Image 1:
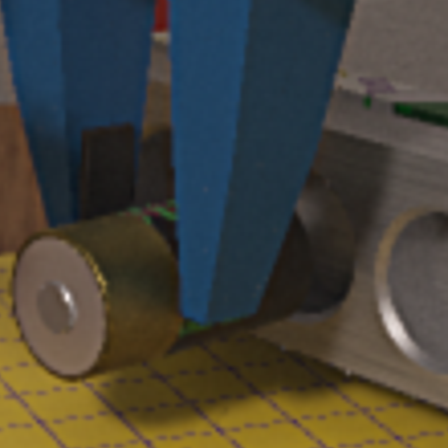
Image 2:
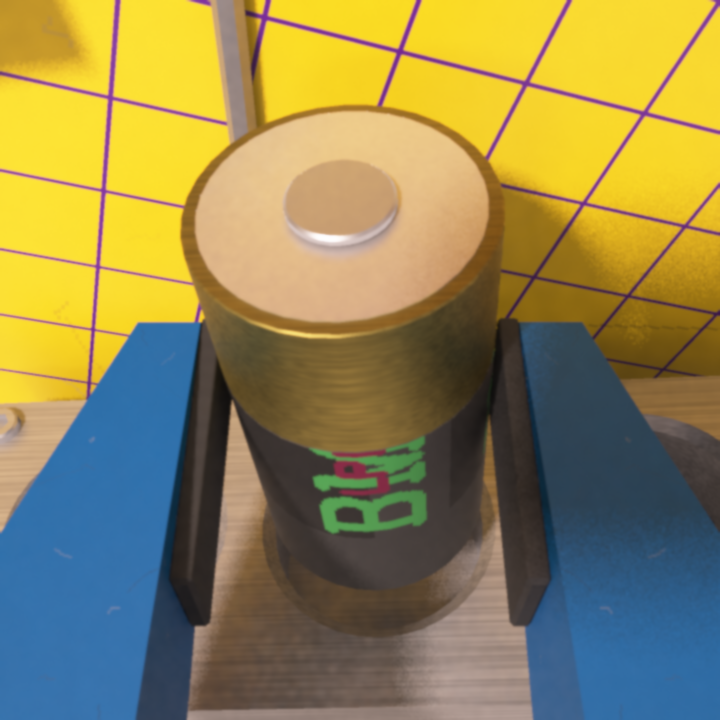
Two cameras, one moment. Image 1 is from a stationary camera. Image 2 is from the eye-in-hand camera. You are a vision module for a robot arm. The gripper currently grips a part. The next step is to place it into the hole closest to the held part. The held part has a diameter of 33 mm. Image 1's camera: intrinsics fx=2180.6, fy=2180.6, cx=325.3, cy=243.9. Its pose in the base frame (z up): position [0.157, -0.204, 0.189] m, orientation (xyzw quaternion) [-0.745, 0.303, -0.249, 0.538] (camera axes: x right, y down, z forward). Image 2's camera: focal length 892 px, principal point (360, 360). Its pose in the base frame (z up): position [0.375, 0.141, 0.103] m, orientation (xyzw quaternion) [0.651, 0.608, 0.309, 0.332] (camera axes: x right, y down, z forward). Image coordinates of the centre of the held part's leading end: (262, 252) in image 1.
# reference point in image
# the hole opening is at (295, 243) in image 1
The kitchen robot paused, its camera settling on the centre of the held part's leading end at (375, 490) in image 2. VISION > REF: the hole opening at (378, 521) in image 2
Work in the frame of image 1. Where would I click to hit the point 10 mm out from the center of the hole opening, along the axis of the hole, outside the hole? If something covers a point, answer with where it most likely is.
(265, 251)
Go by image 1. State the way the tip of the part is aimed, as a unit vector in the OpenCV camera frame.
[0.69, -0.19, 0.70]
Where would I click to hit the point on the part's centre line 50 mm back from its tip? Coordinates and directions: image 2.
(349, 278)
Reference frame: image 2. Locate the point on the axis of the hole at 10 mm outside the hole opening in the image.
(374, 493)
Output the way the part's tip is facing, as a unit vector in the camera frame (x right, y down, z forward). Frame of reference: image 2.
[0.07, 0.59, 0.81]
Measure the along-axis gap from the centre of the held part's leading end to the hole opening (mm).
10.8 mm
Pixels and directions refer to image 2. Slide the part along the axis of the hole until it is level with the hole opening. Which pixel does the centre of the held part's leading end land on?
(379, 520)
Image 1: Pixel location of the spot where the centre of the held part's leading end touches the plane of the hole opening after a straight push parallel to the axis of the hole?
(295, 244)
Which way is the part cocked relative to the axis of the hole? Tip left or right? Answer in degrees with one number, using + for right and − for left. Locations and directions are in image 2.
0
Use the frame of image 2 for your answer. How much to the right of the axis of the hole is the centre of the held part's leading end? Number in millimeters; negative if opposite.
0.2
